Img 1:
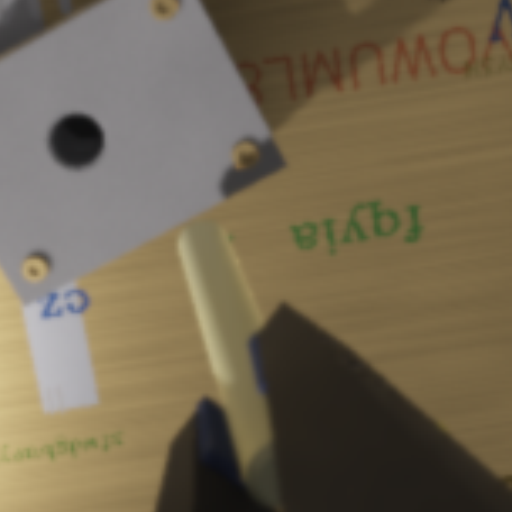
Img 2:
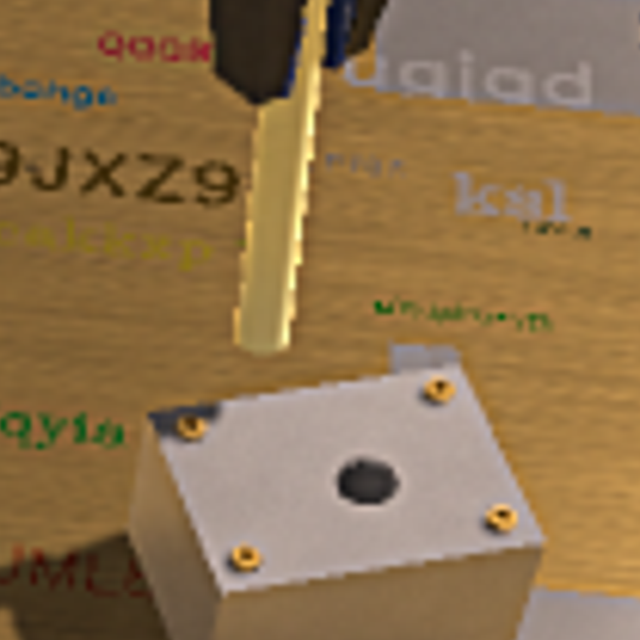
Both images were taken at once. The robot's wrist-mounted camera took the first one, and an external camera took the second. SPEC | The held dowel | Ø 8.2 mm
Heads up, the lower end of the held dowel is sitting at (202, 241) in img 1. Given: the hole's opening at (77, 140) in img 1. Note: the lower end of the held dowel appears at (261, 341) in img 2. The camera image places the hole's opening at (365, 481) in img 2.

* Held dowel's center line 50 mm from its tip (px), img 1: (251, 378)
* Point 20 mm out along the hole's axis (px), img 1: (68, 165)
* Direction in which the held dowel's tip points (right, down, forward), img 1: [-0.07, -0.31, 0.95]
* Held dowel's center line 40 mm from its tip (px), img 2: (284, 137)
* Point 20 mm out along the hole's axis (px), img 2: (387, 391)
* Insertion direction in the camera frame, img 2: [0.01, 0.61, 0.79]
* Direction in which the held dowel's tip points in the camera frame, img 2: [0.06, 0.66, 0.74]
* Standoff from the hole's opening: 10 mm
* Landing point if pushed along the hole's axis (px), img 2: (251, 387)
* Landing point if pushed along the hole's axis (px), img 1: (200, 225)
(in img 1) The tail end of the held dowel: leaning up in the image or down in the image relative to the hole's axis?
Down
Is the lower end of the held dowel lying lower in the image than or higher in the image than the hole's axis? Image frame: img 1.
Lower
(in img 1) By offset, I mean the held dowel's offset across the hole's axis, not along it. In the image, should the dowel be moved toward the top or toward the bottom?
Top
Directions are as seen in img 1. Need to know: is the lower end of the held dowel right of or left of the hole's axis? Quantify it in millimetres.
Right, 21 mm
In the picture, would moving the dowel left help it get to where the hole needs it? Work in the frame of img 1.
Yes
